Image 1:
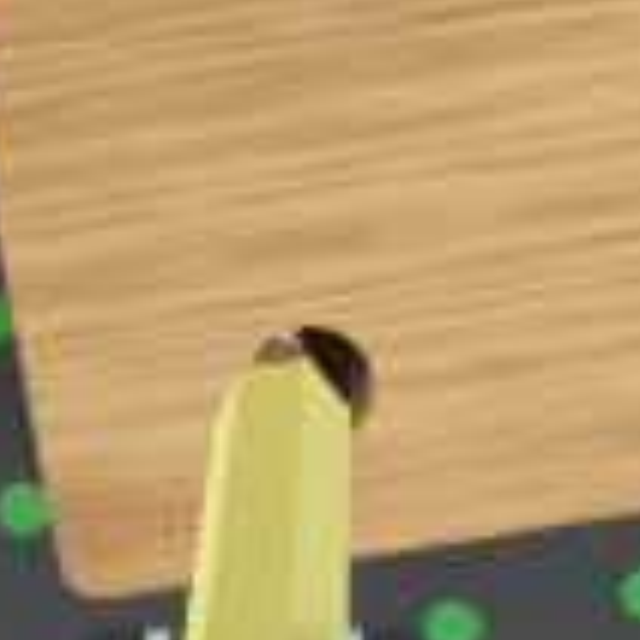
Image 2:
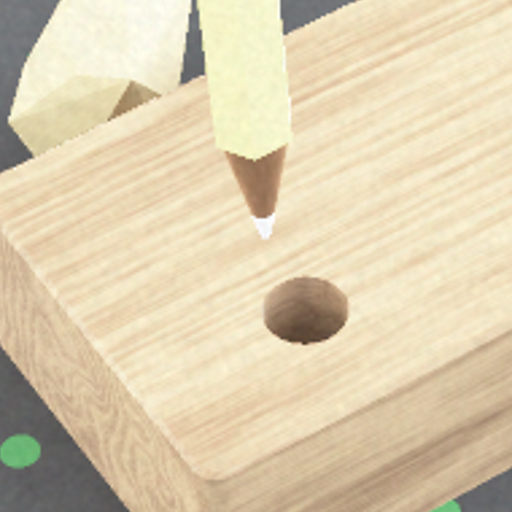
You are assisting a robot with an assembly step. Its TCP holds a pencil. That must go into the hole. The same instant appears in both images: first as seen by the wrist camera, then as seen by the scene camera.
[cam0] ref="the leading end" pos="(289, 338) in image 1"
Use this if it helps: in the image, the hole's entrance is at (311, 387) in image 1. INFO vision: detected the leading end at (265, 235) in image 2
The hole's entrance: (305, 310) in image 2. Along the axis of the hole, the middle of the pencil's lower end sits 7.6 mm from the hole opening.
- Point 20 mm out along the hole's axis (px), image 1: (316, 473)
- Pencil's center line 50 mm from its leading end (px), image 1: (269, 583)
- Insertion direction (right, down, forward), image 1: [0.00, -0.15, 0.99]
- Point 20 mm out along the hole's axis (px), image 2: (300, 200)
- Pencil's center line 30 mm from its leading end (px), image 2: (246, 65)
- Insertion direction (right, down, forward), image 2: [0.05, 0.67, 0.74]
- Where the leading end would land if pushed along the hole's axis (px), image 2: (268, 276)
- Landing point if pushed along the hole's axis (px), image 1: (288, 309)

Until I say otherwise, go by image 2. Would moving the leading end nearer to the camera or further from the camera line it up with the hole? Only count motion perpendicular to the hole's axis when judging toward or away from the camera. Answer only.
Nearer

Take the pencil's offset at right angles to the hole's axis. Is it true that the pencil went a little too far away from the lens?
Yes

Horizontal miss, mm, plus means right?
-4 mm
